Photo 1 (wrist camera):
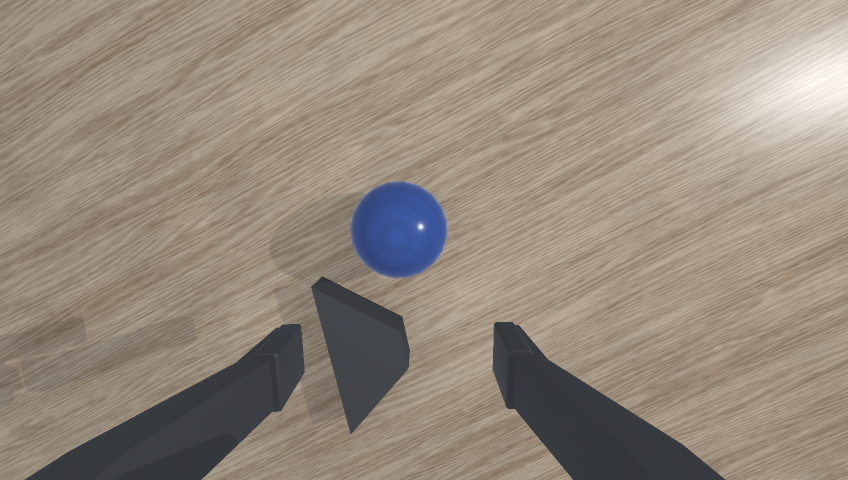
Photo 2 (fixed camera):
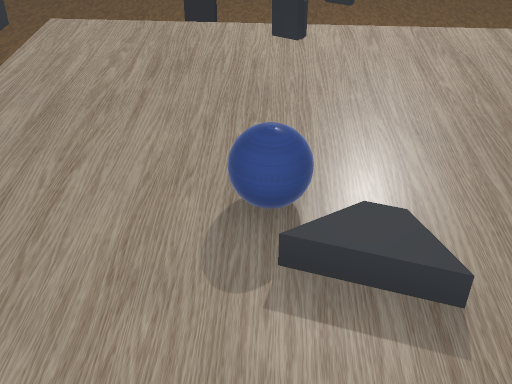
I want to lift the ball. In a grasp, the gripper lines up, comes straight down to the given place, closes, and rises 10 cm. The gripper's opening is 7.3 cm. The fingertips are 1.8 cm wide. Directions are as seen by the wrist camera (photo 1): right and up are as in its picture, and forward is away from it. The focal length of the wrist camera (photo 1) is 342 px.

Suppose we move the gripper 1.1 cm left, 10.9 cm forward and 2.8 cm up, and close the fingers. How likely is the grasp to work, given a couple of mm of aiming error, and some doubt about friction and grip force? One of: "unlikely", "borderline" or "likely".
borderline

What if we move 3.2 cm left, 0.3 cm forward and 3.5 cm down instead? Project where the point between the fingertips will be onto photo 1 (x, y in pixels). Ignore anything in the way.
(318, 434)

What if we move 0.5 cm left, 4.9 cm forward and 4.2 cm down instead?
(396, 397)

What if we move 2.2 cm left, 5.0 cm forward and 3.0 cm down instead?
(363, 374)

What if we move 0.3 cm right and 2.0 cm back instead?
(403, 367)
